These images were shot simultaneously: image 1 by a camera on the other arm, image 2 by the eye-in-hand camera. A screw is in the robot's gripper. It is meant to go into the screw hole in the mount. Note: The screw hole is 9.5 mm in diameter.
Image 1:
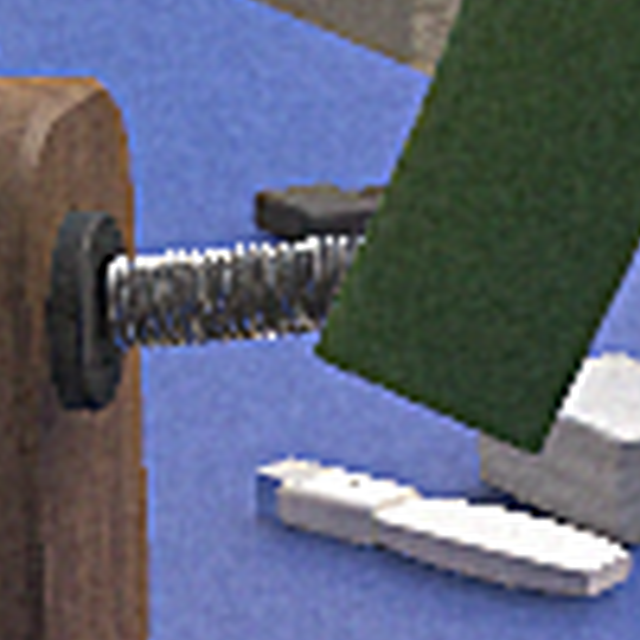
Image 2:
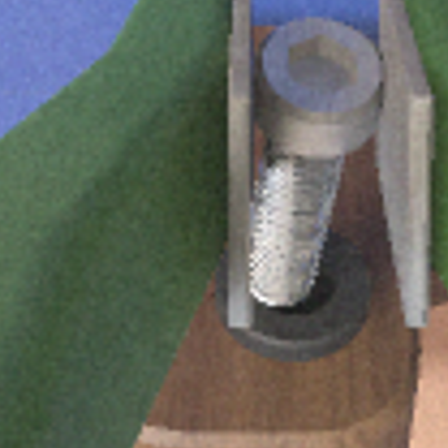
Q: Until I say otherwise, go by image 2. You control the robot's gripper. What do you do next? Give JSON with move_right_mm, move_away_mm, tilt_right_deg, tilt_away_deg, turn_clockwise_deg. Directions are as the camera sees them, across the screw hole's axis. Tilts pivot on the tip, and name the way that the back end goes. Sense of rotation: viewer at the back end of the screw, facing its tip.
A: {"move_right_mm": 1.7, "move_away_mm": 0.1, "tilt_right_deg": -5, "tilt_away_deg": 7, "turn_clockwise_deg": 0}
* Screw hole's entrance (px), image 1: (106, 310)
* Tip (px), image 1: (119, 305)
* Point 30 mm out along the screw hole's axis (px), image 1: (463, 315)
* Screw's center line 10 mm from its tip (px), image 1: (232, 294)
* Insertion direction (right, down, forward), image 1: [-0.99, -0.01, 0.14]
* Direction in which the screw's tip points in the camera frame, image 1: [-0.97, 0.10, 0.24]
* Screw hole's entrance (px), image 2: (293, 278)
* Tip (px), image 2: (277, 274)
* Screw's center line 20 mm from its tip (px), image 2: (300, 165)
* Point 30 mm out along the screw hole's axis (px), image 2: (305, 77)
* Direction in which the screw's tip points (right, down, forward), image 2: [-0.11, 0.69, 0.71]
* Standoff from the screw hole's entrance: 1 mm
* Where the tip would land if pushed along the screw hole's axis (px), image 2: (277, 278)
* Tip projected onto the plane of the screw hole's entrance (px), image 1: (111, 305)
